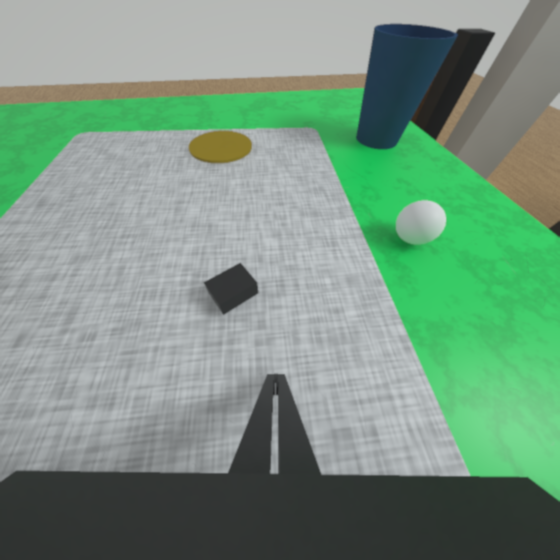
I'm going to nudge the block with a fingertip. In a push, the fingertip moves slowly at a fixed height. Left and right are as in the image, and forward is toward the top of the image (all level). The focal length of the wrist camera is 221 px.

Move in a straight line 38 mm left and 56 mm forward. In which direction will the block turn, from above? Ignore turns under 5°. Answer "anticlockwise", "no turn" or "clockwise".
clockwise

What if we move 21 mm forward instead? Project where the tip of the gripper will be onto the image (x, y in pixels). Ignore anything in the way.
(276, 343)

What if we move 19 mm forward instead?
(276, 346)

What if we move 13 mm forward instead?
(276, 356)
